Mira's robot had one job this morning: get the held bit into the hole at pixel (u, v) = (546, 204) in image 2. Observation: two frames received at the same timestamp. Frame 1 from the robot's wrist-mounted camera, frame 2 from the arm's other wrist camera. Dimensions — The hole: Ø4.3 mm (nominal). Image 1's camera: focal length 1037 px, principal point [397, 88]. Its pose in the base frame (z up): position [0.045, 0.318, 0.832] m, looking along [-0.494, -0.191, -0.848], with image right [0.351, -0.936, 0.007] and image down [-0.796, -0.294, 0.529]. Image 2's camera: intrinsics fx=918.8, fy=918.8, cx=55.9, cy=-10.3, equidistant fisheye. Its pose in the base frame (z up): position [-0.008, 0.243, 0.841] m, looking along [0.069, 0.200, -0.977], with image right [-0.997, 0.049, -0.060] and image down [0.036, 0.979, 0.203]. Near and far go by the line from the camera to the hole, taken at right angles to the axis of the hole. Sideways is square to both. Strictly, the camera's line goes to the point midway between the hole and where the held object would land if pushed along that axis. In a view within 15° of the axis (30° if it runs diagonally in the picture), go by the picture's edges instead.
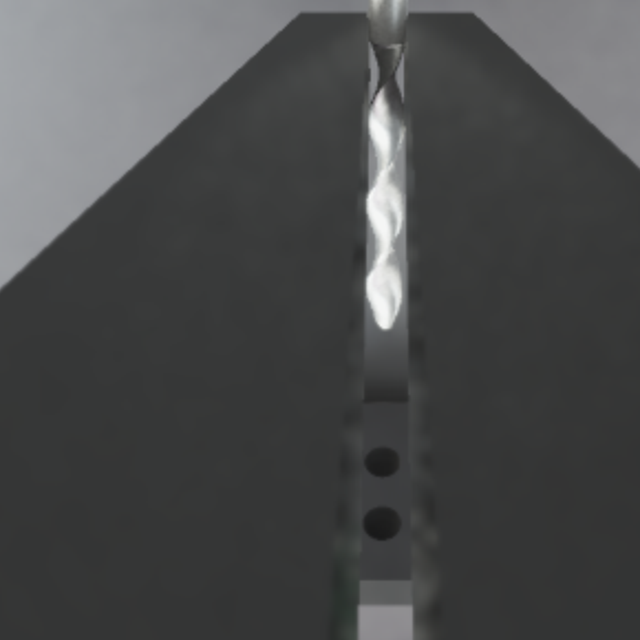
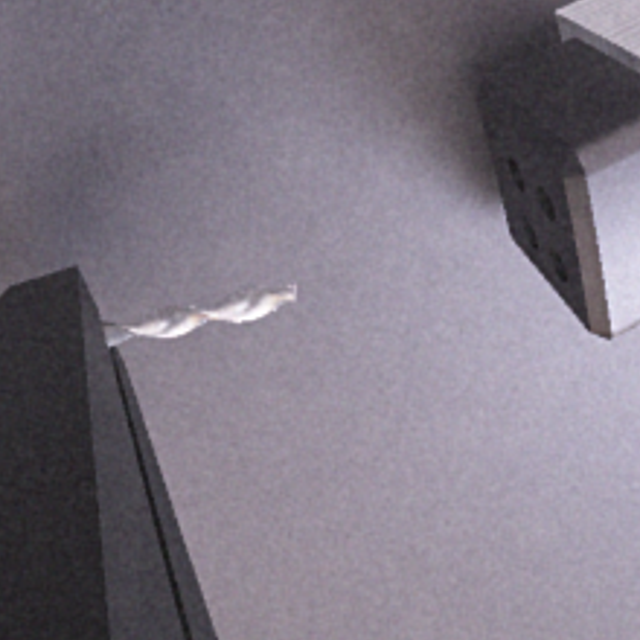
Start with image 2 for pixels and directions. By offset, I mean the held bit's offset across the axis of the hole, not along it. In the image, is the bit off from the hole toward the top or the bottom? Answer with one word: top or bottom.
top
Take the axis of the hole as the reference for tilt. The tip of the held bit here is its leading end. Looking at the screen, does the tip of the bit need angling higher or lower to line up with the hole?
Higher
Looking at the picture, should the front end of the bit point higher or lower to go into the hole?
higher
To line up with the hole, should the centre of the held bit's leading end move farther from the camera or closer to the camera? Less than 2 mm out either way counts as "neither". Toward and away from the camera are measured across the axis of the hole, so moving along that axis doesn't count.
Closer
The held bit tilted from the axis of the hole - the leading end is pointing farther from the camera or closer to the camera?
Closer
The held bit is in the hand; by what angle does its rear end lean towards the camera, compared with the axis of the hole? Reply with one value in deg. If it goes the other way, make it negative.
-10
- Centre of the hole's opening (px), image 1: [382, 523]
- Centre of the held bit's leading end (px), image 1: [383, 319]
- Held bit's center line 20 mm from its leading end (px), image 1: [386, 134]
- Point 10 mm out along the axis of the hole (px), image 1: [381, 464]
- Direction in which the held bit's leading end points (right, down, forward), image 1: [-0.02, 0.94, 0.34]
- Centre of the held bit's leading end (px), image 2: [294, 292]
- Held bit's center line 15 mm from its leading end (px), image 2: [163, 322]
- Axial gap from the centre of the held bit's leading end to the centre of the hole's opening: 28.0 mm
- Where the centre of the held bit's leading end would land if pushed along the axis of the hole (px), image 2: [533, 190]
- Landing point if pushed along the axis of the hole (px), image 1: [383, 498]
